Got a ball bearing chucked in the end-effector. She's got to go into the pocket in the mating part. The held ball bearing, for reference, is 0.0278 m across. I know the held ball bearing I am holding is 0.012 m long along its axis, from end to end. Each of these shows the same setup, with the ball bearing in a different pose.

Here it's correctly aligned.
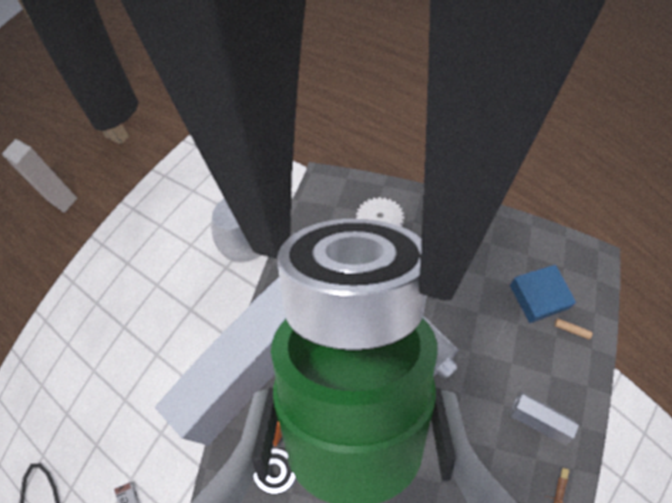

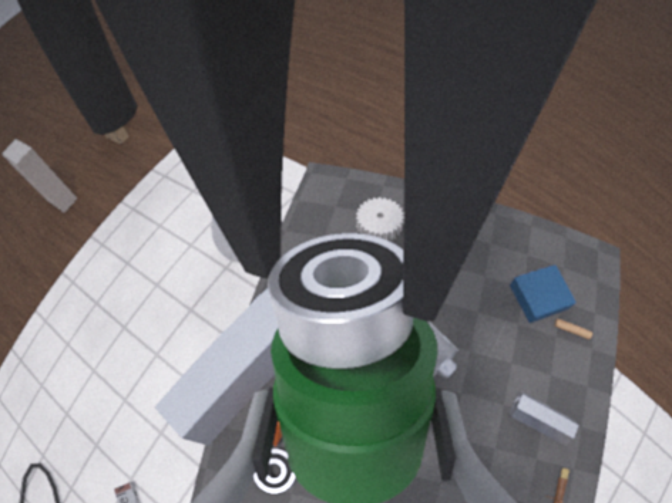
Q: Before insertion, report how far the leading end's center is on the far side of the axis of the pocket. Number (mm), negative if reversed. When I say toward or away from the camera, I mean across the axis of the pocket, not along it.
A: 0.8

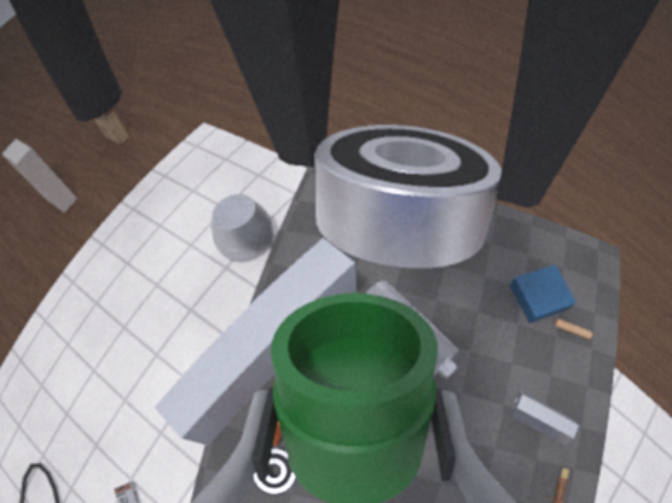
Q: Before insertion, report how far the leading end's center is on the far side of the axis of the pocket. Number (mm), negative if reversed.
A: -3.2

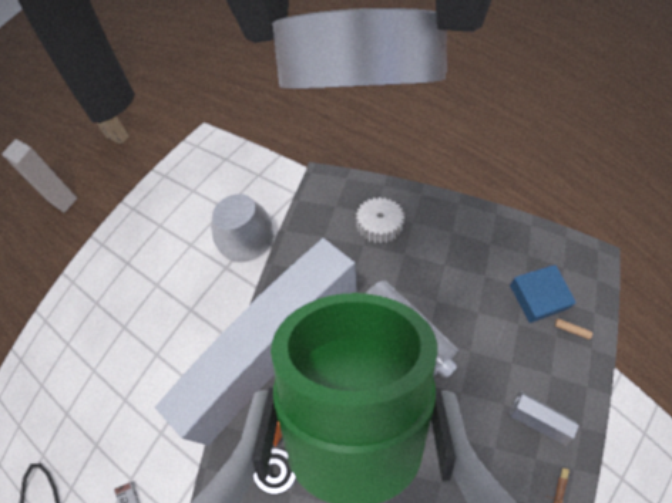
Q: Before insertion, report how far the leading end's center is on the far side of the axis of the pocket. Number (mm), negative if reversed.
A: 11.0

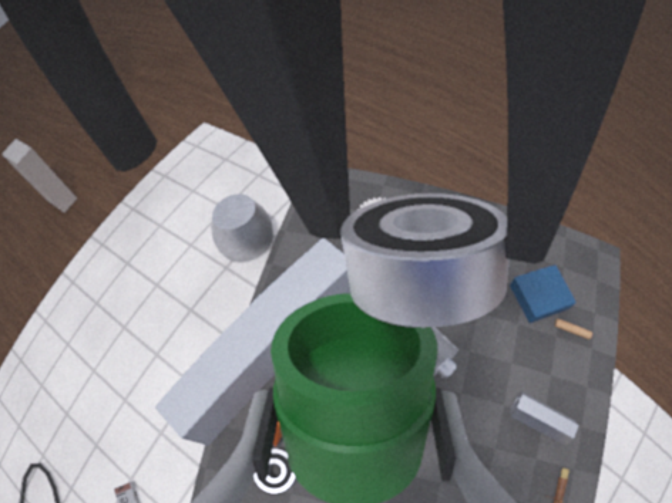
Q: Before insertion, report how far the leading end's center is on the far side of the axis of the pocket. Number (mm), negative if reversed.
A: -4.0

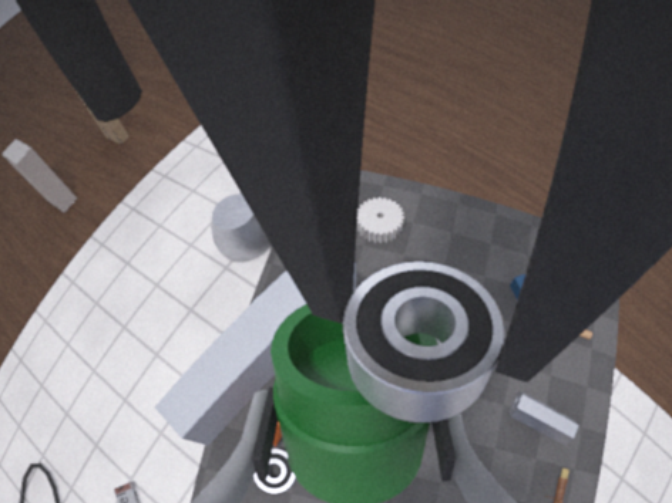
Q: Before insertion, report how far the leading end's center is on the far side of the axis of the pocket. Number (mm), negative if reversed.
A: -8.1

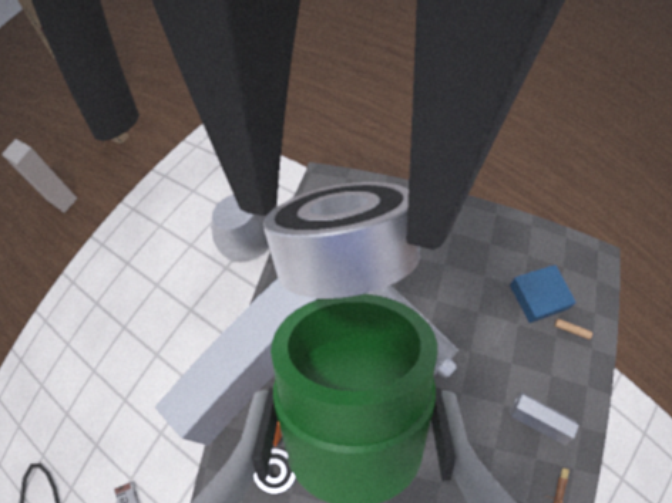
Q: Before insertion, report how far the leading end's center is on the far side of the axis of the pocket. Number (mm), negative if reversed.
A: 3.9

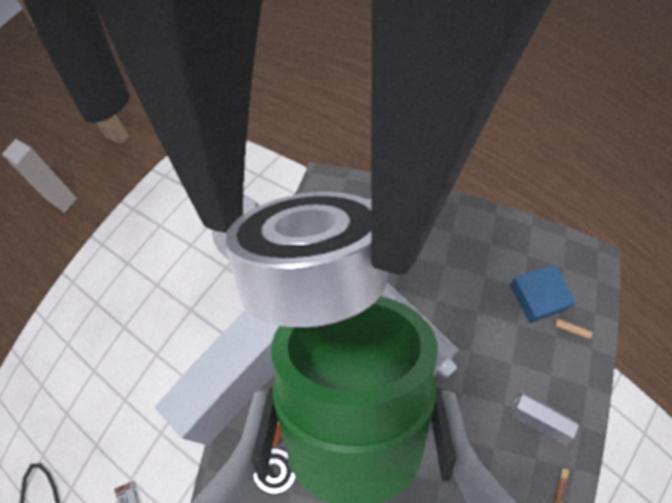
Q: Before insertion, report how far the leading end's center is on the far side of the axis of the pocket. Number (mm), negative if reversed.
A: -1.1
